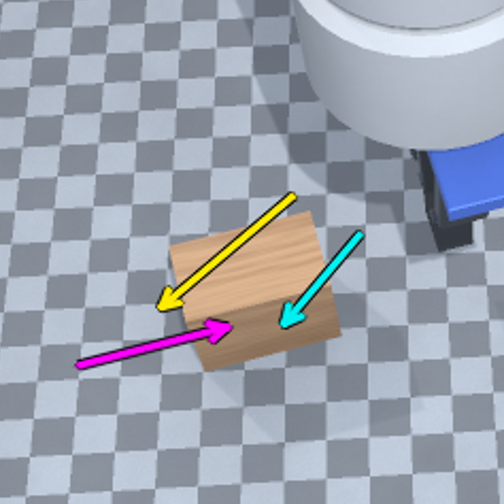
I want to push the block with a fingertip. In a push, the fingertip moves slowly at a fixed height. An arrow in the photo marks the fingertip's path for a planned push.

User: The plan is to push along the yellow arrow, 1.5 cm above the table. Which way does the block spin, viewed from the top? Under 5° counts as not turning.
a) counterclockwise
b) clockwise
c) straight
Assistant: a
